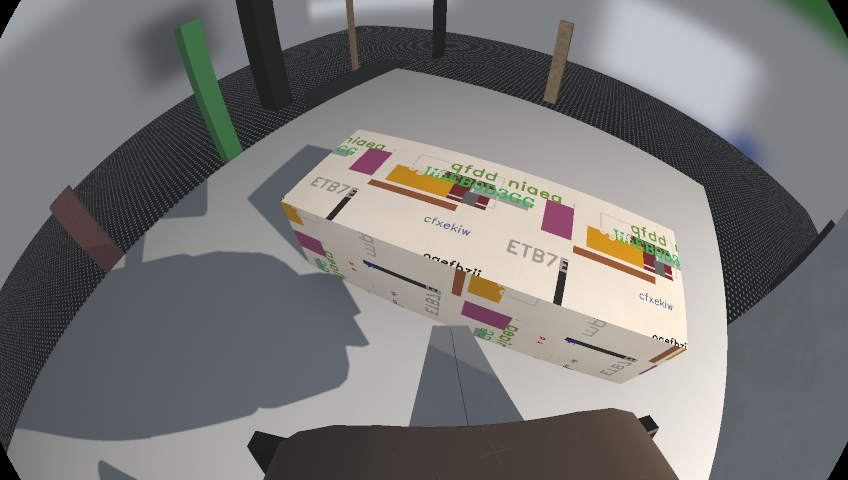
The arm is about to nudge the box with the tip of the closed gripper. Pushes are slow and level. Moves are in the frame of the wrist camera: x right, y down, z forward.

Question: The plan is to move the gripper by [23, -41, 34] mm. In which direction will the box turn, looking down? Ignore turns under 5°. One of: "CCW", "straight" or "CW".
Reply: straight

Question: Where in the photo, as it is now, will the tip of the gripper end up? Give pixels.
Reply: [490, 235]

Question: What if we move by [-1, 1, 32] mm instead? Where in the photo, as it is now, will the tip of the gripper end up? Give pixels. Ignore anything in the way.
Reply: [441, 323]

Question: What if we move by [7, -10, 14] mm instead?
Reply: [463, 310]

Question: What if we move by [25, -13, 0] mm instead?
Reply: [513, 310]

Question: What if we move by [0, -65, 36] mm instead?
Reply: [443, 188]

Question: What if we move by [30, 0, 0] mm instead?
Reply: [523, 340]

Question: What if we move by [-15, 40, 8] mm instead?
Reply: [410, 419]

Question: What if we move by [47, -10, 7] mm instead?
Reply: [557, 309]

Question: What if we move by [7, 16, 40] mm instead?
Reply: [455, 345]
